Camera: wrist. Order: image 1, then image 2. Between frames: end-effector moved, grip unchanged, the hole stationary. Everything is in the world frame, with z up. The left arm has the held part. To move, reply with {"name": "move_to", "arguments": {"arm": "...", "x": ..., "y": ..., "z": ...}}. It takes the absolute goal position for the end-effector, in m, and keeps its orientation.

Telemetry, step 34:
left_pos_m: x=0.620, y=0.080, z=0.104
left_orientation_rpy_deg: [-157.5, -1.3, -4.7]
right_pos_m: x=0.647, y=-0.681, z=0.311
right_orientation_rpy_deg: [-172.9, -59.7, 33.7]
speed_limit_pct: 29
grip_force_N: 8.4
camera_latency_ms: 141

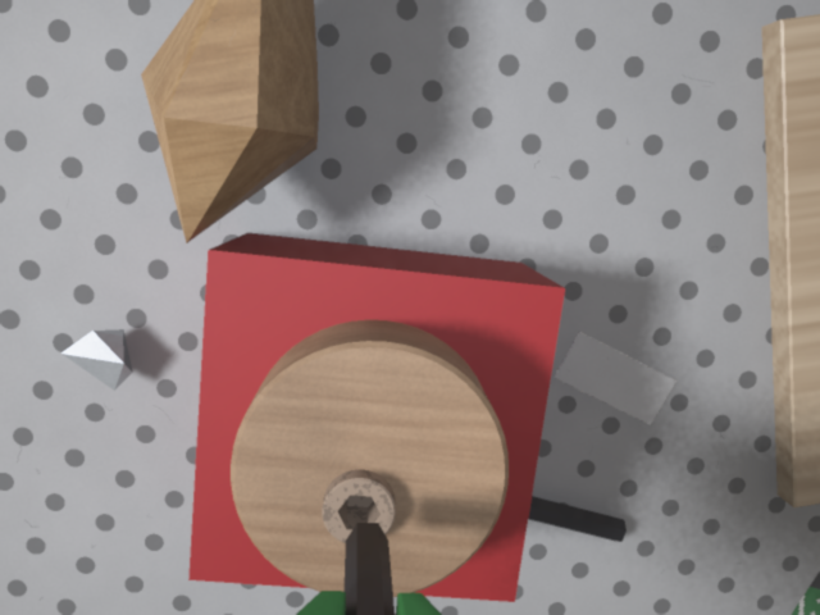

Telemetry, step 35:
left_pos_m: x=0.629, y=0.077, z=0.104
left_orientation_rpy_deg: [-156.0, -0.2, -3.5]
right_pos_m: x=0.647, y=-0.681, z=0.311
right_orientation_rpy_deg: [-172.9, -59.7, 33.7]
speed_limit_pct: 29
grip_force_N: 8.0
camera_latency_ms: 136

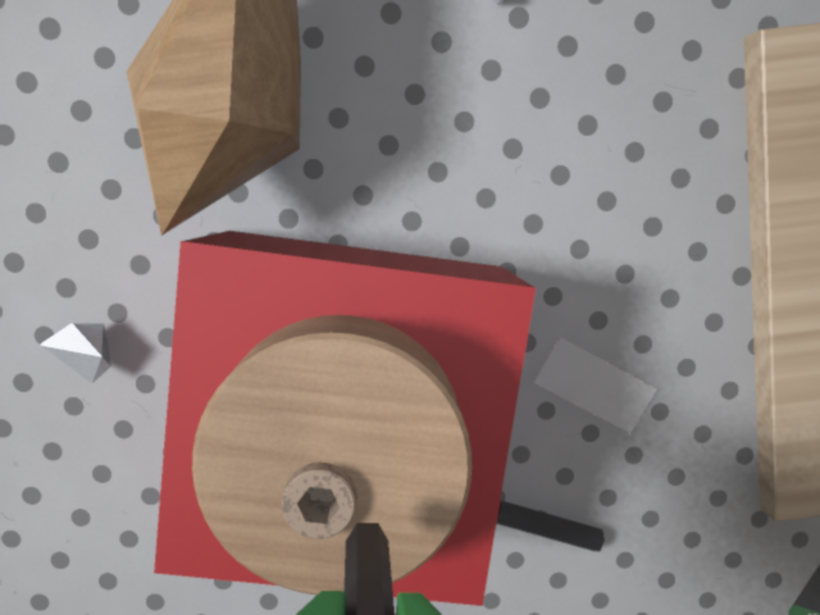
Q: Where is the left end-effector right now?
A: x=0.629, y=0.077, z=0.104
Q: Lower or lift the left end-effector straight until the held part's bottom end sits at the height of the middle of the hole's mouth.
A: {"name": "move_to", "arguments": {"arm": "left", "x": 0.629, "y": 0.077, "z": 0.095}}
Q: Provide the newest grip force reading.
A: 8.0 N
